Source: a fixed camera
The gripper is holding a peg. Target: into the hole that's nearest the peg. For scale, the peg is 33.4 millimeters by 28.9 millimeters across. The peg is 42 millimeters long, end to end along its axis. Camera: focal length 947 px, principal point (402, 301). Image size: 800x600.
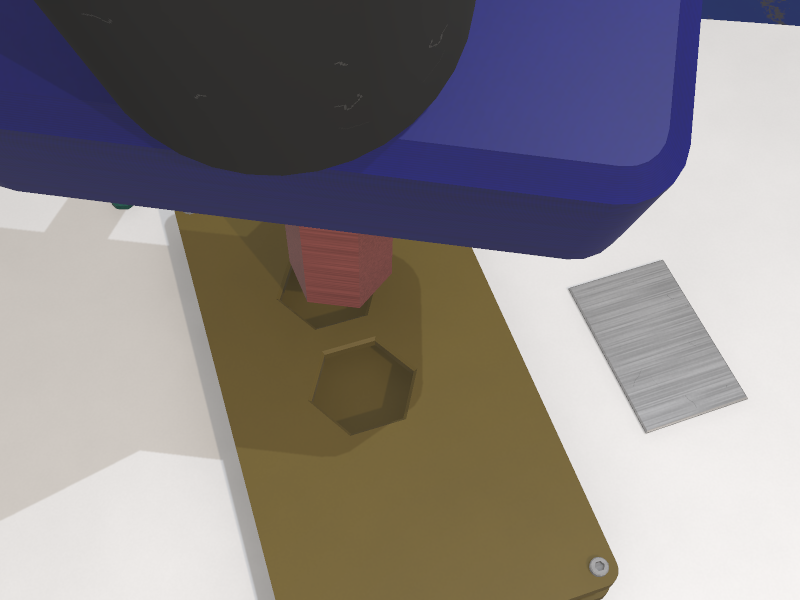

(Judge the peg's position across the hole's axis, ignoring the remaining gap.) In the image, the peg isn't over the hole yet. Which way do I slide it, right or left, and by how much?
Left, 4.6 mm
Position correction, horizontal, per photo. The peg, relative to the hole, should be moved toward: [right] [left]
Left
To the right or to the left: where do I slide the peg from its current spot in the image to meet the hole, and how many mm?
To the left, 4.6 mm
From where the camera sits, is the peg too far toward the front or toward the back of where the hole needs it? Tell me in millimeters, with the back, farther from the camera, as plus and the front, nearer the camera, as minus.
-2.0 mm
